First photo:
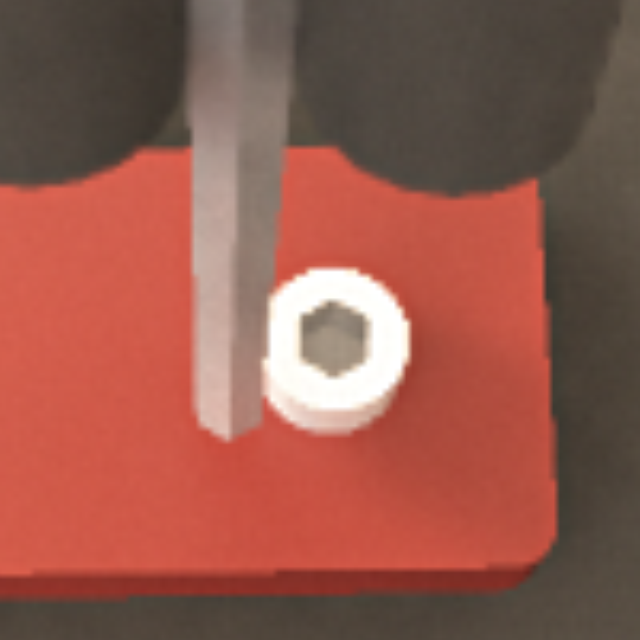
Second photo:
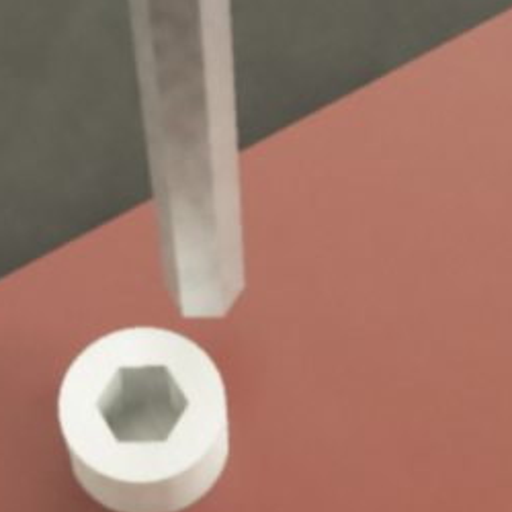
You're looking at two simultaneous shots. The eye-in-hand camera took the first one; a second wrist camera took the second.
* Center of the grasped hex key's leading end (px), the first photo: (229, 406)
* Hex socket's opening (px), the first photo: (334, 338)
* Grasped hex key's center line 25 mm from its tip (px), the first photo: (233, 276)
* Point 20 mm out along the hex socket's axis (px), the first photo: (354, 229)
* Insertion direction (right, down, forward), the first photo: [-0.02, 0.22, 0.98]
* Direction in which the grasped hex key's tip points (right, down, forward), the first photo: [-0.02, 0.22, 0.98]
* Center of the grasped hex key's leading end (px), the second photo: (204, 287)
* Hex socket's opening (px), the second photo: (141, 403)
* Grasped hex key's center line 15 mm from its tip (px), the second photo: (193, 162)
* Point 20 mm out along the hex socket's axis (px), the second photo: (116, 245)
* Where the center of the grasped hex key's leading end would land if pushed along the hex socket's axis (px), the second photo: (204, 288)
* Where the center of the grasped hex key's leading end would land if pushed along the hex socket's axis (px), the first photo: (229, 407)

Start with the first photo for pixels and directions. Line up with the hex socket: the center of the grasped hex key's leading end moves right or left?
Right

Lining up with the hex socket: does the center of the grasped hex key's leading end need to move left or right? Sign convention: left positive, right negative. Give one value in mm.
-6

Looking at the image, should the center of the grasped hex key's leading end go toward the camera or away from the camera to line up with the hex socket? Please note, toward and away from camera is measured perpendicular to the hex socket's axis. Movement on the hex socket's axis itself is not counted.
Away

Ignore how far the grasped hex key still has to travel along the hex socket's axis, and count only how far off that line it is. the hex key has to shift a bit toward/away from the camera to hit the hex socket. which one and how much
away, 5 mm

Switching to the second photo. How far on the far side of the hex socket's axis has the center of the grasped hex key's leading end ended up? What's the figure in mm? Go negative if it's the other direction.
7

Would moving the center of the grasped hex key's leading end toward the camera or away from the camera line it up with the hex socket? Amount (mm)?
7 mm toward
